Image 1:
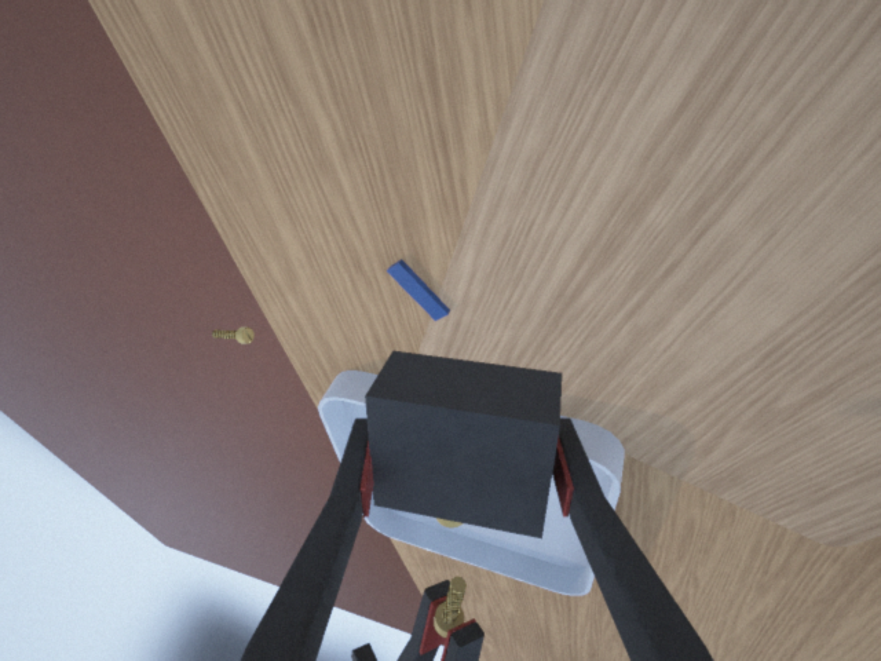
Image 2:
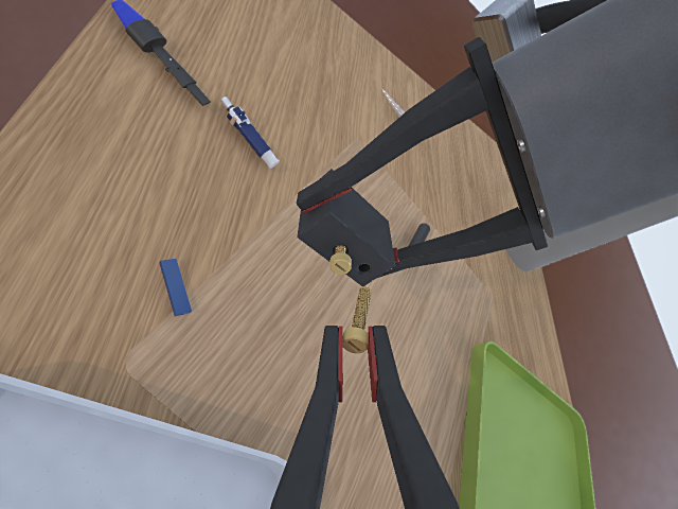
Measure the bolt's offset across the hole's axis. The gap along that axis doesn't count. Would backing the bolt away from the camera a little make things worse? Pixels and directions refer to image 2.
No
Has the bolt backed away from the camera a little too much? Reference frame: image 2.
No
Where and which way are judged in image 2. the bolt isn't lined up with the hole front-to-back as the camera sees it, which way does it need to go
back, away from the camera
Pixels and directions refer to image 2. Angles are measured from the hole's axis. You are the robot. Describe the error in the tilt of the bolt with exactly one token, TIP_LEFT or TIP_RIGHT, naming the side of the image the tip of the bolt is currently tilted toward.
TIP_RIGHT
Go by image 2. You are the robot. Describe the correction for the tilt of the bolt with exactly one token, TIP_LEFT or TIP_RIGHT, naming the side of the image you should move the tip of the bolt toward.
TIP_LEFT
